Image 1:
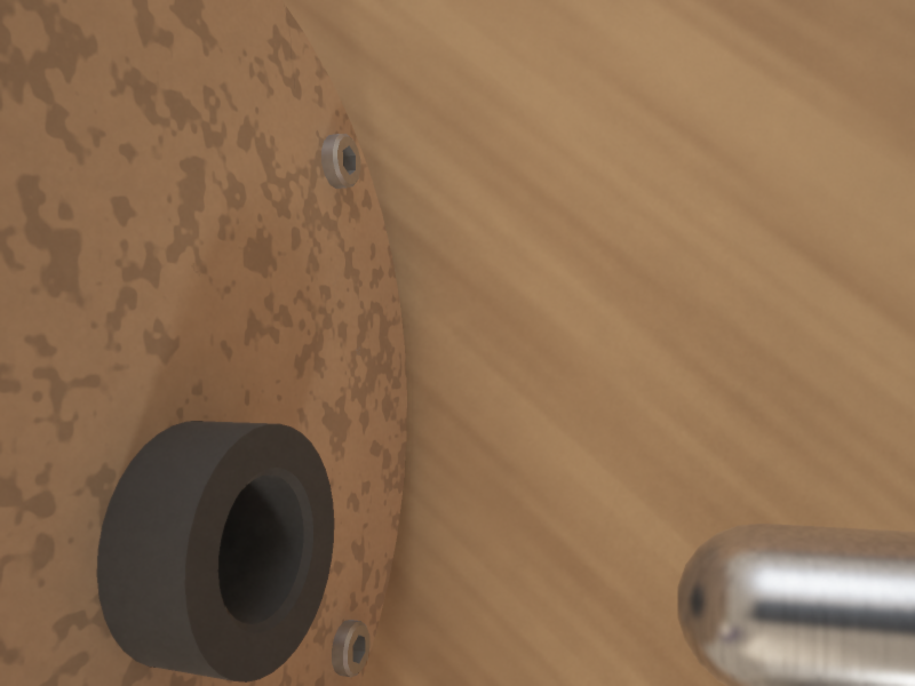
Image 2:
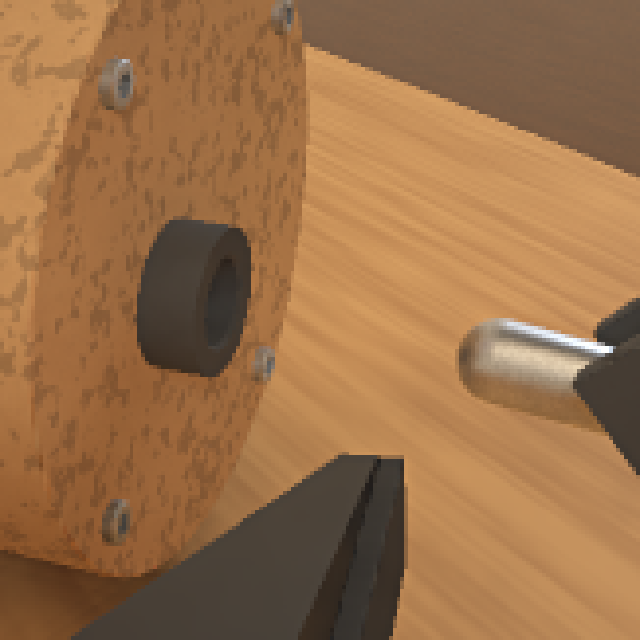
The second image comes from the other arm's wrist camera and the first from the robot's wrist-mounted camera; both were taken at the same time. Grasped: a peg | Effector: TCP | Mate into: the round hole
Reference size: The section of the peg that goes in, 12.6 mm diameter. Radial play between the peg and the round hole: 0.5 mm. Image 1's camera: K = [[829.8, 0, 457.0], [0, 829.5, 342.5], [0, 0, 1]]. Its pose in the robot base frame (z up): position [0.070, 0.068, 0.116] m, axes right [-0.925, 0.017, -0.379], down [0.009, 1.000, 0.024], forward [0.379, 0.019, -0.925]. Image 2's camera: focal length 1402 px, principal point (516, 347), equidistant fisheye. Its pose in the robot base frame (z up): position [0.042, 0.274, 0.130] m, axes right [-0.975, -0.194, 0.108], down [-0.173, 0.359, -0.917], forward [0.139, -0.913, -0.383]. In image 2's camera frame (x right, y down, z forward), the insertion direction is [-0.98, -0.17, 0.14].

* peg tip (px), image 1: (678, 602)
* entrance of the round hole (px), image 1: (270, 548)
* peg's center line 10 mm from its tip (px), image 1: (818, 613)
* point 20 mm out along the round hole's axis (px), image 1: (468, 569)
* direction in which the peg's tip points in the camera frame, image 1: [-0.96, 0.01, 0.29]
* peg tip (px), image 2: (459, 350)
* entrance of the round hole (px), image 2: (224, 302)
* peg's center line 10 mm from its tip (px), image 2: (525, 368)
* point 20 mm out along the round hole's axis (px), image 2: (349, 324)
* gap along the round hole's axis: 37 mm
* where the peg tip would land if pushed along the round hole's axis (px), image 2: (221, 307)
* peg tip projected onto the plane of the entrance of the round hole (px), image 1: (273, 558)

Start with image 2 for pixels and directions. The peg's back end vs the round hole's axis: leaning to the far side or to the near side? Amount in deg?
2° to the far side

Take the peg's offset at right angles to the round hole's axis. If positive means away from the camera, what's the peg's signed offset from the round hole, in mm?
-1 mm

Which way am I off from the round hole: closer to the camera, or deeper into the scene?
Closer to the camera.

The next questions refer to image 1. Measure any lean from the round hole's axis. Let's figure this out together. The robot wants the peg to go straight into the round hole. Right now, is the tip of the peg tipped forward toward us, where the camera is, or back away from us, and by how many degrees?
Forward toward us, 5 degrees.

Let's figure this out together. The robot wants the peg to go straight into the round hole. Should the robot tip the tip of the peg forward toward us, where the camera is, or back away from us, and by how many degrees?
Back away from us, 5 degrees.
